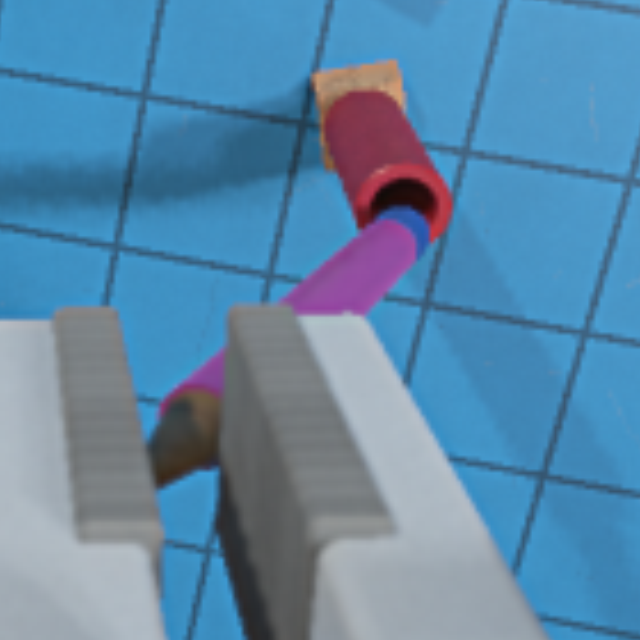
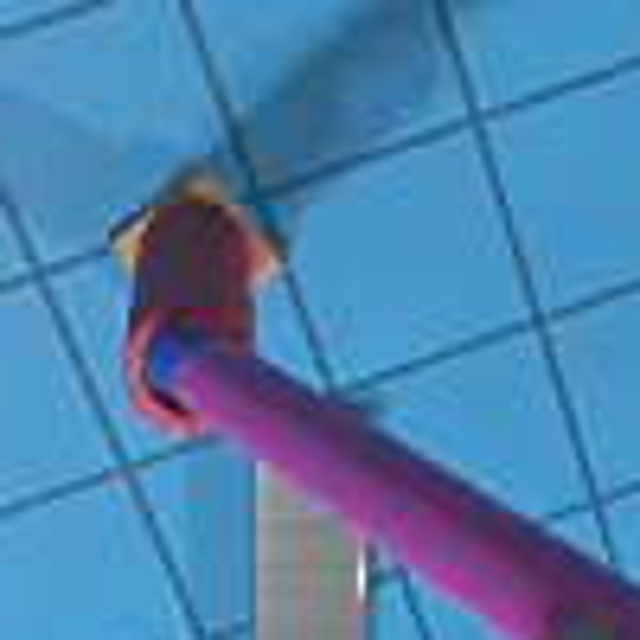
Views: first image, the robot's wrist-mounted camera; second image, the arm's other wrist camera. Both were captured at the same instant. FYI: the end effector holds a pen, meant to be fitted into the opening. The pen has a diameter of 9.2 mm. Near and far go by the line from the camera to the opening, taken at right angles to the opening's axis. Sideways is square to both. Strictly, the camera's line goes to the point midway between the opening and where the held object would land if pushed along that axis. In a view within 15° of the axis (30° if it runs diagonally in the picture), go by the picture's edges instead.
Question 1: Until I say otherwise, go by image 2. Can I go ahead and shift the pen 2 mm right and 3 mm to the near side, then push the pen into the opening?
No. That move goes the wrong way. Tilt the pen's tail end 21° left and 5° to the far side, pivoting on its leading end. Move the pen 2 mm right and 3 mm to the far side. Then slide it straight in.
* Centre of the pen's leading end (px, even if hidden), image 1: [402, 233]
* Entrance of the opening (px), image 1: [403, 209]
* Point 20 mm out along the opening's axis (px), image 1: [423, 252]
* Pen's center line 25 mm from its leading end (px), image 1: [368, 266]
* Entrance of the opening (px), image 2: [191, 371]
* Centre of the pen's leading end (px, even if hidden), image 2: [177, 352]
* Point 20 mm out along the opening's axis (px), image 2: [189, 431]
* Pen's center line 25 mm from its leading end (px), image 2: [262, 408]
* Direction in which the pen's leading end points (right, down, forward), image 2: [-0.49, -0.30, 0.82]
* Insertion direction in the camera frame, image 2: [-0.14, -0.39, 0.91]
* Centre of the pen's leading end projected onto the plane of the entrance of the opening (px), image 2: [177, 346]
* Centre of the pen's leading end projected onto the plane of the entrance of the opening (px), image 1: [400, 229]
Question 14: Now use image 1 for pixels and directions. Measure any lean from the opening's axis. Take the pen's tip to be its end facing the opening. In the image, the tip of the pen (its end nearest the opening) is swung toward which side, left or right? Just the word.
right
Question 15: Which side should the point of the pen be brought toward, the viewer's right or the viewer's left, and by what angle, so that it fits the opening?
The viewer's left, 15°
